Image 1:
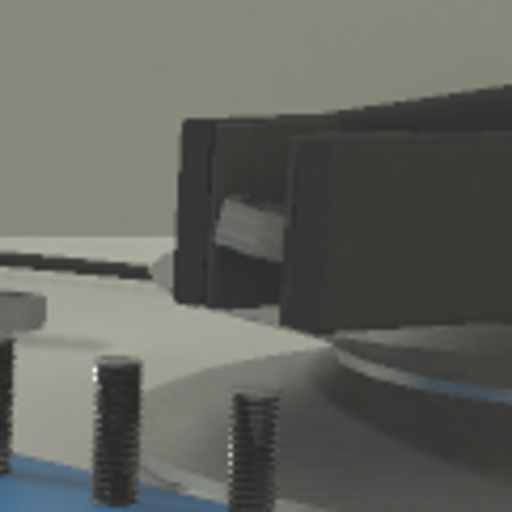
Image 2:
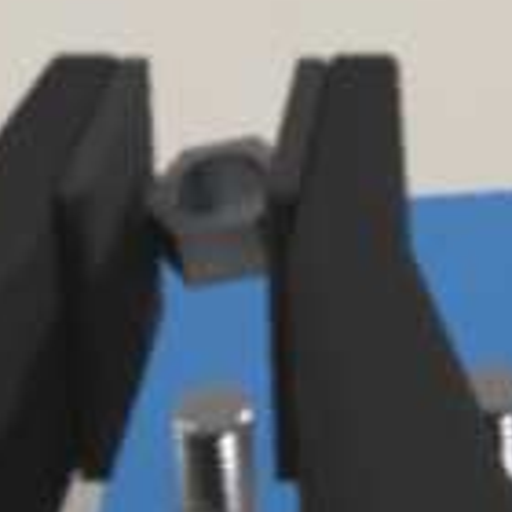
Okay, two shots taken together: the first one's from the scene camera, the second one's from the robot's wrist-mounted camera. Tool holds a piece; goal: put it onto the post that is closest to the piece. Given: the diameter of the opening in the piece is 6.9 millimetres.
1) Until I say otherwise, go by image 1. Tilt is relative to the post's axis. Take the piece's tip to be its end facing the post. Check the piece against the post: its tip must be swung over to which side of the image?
Right
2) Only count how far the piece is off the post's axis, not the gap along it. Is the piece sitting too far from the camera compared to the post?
Yes
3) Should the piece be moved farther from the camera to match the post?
No
